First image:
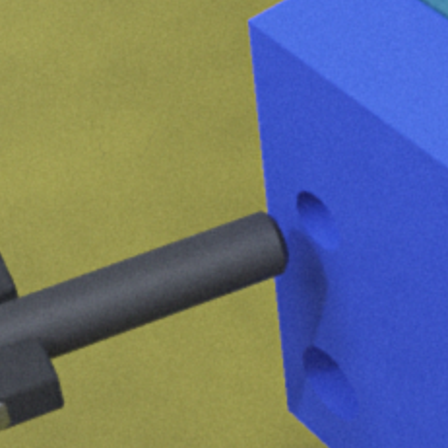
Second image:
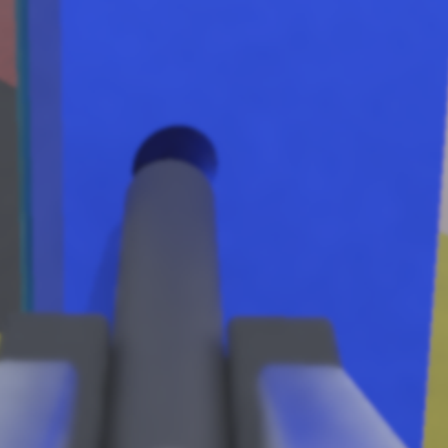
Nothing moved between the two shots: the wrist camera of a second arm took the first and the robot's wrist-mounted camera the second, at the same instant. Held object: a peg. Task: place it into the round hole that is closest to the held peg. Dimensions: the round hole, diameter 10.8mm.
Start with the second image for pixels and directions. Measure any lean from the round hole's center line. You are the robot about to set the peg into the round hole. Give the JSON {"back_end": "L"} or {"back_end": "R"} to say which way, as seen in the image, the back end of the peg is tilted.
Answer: {"back_end": "L"}
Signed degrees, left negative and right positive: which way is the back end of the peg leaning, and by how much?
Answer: -15.3°
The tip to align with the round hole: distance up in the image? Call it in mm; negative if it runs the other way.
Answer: 1.6
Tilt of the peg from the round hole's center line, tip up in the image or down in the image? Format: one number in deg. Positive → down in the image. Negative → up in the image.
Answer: -0.1
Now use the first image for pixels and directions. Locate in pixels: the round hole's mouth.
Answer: (318, 220)
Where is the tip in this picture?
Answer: (278, 239)
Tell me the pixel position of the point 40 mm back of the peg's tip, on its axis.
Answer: (39, 326)
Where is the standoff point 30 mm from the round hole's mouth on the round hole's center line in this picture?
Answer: (166, 315)
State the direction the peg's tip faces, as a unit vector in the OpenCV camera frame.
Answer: [0.91, -0.33, 0.25]
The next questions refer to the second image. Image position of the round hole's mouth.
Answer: (175, 167)
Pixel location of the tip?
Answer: (169, 199)
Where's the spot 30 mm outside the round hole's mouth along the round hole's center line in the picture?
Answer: (251, 261)
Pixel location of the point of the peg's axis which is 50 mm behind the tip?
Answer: (167, 405)
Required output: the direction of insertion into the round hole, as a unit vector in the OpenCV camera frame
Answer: [-0.25, -0.32, 0.91]
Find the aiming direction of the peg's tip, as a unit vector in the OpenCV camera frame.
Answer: [0.02, -0.33, 0.94]
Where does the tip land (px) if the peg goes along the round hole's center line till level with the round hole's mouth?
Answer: (156, 181)
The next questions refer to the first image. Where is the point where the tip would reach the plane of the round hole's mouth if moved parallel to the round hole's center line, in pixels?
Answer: (309, 220)
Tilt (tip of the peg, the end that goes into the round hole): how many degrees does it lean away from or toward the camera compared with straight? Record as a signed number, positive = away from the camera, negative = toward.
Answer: -10.0°
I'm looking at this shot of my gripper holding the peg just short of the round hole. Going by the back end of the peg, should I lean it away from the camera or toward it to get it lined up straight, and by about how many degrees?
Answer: Toward the camera, 10.0°
